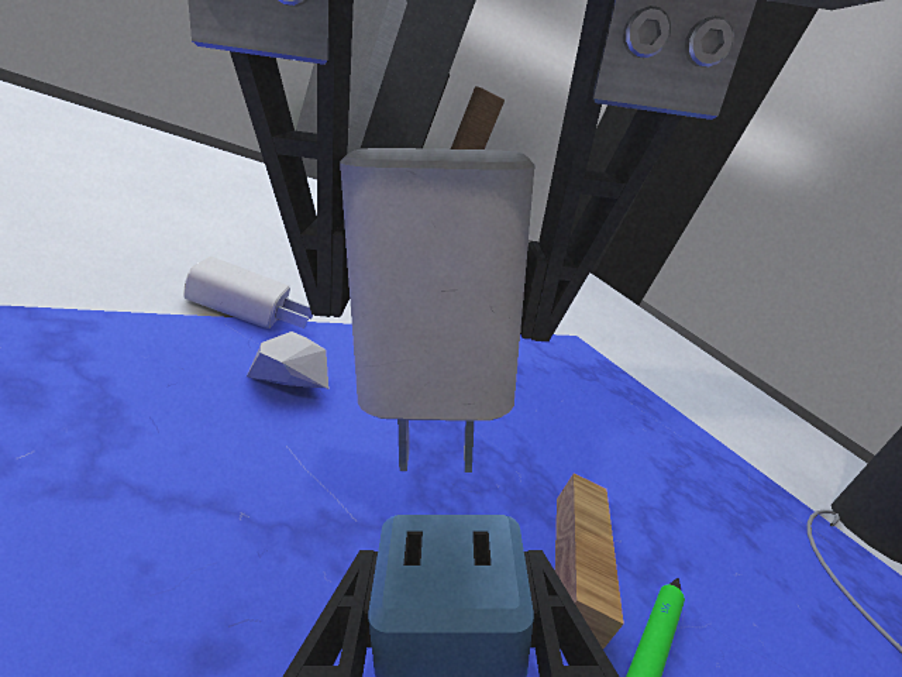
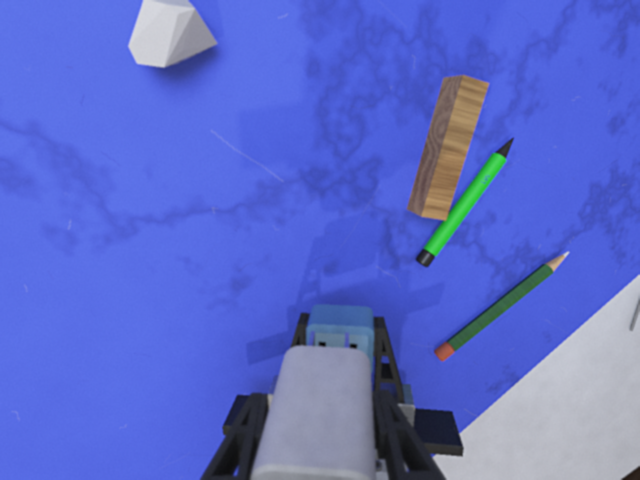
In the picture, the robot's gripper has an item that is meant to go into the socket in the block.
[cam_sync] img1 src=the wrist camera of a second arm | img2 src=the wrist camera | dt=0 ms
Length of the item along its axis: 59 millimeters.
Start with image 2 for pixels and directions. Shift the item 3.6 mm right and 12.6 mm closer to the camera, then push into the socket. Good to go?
Not yet. That move goes the wrong way. Shift the item 3.6 mm right and 12.6 mm farther from the camera. Then slide it straight in.

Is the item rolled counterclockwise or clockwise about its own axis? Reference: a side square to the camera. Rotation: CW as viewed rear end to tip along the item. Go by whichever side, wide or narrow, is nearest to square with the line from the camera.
counterclockwise

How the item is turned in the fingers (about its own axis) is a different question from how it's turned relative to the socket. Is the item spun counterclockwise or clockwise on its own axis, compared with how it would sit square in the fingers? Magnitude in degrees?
0 degrees
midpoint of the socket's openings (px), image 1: (447, 547)
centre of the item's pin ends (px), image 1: (436, 462)
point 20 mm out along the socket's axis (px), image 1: (447, 462)
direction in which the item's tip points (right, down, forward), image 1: [-0.02, 0.90, 0.43]
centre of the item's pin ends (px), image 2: (330, 338)
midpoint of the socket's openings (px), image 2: (337, 350)
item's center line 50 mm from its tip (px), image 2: (316, 463)
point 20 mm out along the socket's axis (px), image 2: (334, 386)
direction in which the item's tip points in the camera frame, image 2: [0.09, -0.37, 0.93]
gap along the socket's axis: 9.2 mm
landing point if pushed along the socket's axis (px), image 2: (332, 323)
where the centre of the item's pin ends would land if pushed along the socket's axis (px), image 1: (436, 497)

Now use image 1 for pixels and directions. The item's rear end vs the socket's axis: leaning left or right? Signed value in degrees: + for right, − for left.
1
